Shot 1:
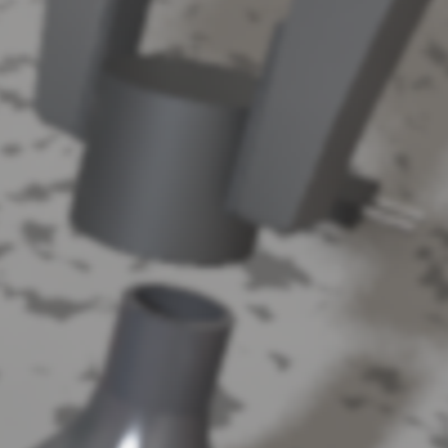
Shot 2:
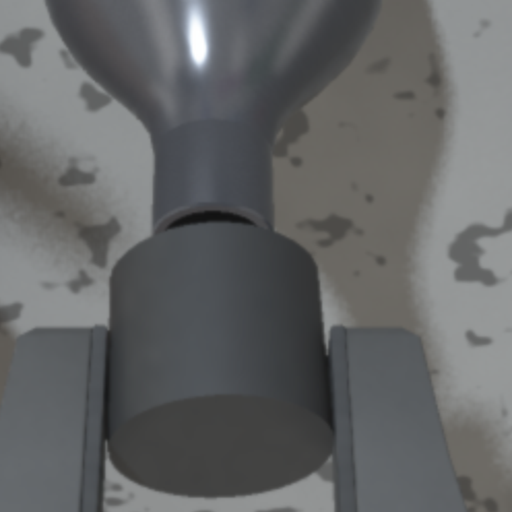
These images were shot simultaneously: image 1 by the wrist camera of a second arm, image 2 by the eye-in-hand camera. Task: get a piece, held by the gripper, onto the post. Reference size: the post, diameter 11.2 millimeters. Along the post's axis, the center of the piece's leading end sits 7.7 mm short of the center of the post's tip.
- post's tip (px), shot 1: (179, 303)
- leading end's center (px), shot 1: (160, 235)
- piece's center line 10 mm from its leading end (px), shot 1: (183, 135)
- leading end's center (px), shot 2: (214, 279)
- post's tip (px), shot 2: (213, 239)
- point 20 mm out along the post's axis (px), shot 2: (212, 444)
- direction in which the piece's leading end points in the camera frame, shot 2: [-0.04, -0.77, 0.64]
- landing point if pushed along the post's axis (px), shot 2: (214, 204)
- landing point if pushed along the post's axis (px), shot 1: (140, 309)
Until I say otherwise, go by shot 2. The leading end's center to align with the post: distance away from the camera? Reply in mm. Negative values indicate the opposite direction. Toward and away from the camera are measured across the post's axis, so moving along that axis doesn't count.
5.4
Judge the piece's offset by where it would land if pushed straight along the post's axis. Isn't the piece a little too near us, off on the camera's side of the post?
Yes
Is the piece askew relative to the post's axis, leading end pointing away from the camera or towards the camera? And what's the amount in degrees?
0.0°
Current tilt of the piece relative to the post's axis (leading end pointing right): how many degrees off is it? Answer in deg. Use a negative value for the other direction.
-2.2
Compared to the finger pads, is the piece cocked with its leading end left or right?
left
